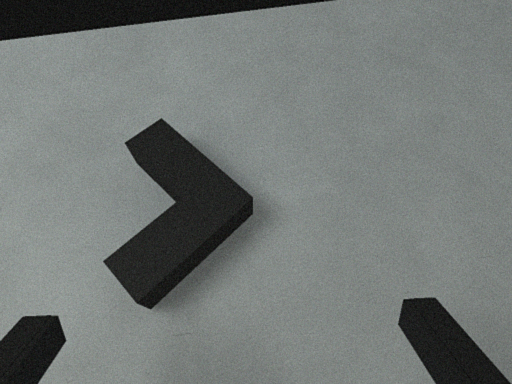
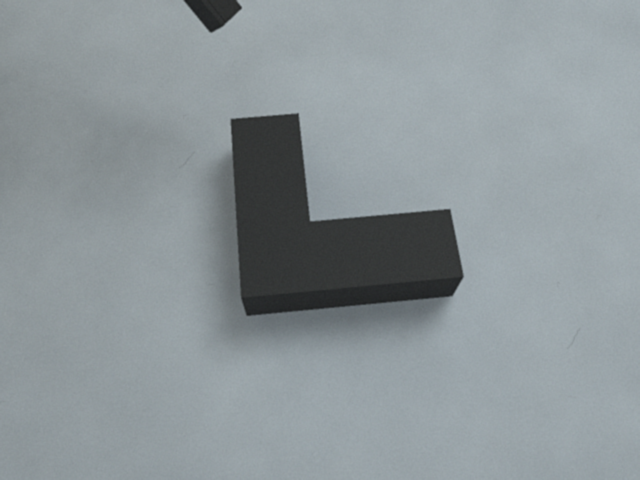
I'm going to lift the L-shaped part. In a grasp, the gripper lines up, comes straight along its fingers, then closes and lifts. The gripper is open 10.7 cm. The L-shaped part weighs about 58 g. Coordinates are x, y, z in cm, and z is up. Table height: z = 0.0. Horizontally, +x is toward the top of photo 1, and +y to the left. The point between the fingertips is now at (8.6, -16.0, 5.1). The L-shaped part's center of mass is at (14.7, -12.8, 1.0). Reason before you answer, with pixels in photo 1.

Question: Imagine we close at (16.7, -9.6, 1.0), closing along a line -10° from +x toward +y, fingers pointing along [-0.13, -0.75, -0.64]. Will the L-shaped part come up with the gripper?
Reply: Open fingertips: (88, 265) and (160, 104)
Their height above the table: 1.0 cm
Way in: clear.
The fingers overlap it by 0.9 cm from their tips.
They only catch its edge, so the first finger pushes it aside.
Answer: No
